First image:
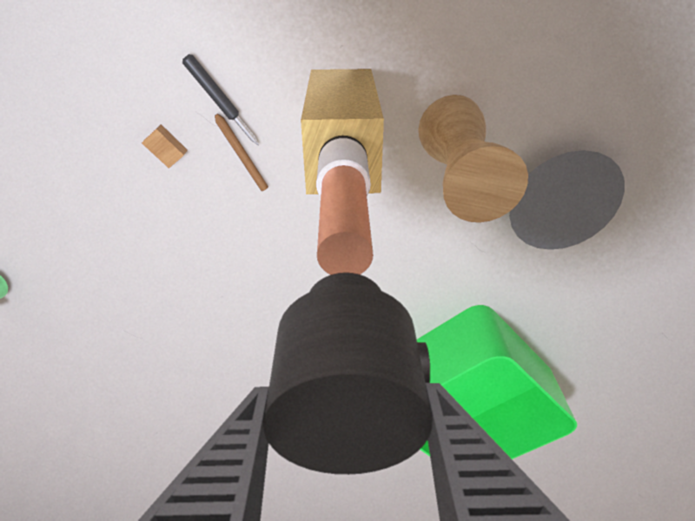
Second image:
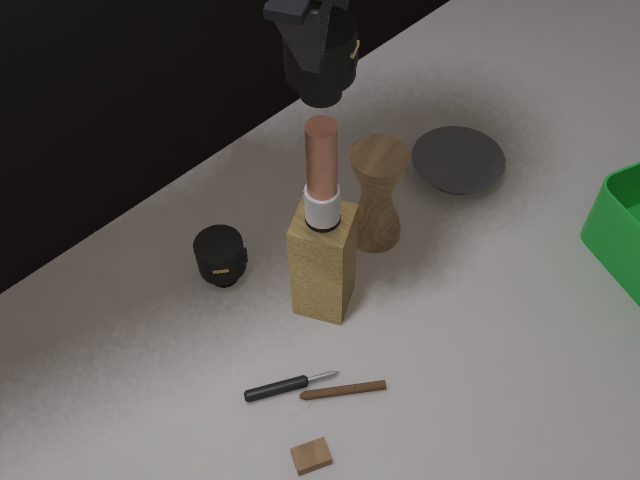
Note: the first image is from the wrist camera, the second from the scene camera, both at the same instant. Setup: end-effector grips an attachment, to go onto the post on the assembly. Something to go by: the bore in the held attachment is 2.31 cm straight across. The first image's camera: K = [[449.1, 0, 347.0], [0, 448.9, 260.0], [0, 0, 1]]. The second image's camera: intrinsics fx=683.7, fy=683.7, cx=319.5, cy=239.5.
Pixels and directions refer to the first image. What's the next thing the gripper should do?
It's lined up and straight, so guide it straight on.
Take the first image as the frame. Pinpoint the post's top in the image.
(345, 256)
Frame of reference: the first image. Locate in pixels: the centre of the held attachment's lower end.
(345, 302)
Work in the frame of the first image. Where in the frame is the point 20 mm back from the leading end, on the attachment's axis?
(346, 347)
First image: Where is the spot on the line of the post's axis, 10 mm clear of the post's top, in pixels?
(345, 271)
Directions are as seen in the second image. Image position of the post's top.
(321, 126)
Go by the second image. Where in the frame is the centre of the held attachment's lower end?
(320, 94)
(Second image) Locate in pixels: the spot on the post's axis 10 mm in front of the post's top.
(321, 114)
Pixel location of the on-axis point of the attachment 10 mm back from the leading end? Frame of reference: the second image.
(320, 81)
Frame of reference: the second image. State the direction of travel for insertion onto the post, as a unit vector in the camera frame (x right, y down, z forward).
[0.01, 0.61, 0.79]
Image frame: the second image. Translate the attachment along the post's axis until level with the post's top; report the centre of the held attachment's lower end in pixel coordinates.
(321, 126)
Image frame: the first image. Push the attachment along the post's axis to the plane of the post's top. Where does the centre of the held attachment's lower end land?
(344, 256)
